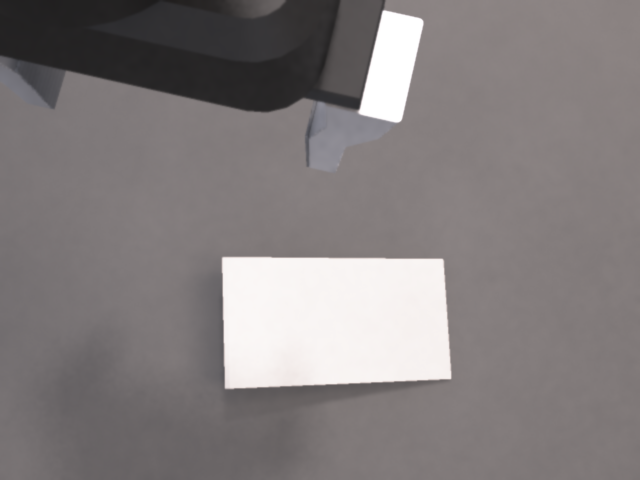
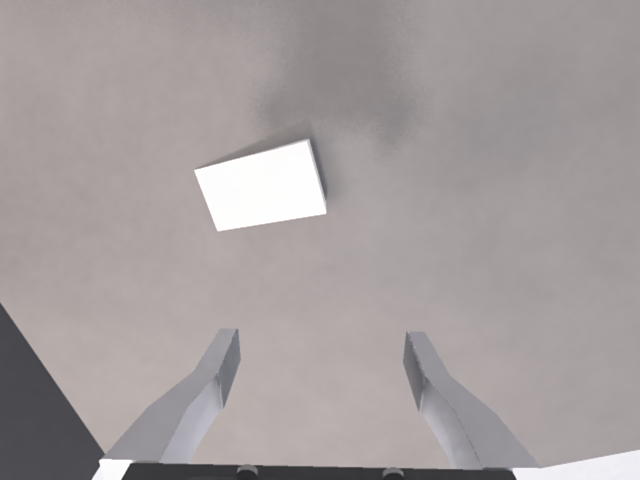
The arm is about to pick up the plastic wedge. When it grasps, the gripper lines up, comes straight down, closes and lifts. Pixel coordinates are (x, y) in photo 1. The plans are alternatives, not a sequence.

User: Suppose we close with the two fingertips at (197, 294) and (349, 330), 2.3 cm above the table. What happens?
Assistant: It slips out of the fingers as they lift.

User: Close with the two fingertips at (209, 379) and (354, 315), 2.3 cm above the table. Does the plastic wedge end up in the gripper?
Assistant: No.
